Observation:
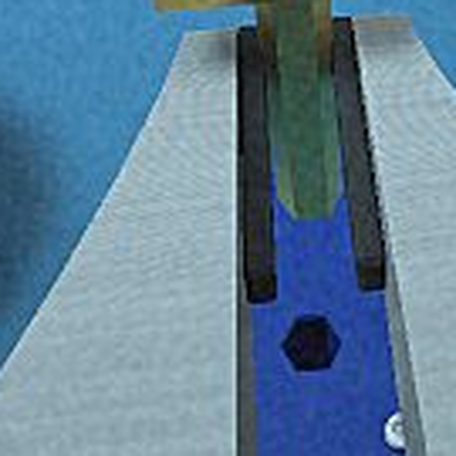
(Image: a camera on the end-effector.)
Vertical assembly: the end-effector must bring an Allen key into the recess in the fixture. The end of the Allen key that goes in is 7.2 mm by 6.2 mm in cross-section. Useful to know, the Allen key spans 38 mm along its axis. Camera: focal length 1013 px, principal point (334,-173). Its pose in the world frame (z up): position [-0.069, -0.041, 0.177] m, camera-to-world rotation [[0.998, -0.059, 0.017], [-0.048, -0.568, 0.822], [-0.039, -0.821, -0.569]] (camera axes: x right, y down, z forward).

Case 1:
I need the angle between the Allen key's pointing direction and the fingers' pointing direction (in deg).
90 deg
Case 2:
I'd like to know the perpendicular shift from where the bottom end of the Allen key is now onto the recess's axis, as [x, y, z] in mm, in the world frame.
[-1.6, 2.5, 0.0]
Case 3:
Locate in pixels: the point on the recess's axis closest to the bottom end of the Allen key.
(295,178)
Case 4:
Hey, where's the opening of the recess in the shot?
(311,342)
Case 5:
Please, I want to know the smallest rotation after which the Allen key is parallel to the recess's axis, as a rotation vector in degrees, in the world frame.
[0, 0, 0]
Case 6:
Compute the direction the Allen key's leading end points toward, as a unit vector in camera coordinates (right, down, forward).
[0.04, 0.82, 0.57]
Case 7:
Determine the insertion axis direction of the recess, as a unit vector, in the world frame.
[0.00, 0.00, -1.00]
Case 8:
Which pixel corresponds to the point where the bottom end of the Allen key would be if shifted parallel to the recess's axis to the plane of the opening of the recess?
(324,360)
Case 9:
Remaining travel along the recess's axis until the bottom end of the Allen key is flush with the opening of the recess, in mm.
34 mm
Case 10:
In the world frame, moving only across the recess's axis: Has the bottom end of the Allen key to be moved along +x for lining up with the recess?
No
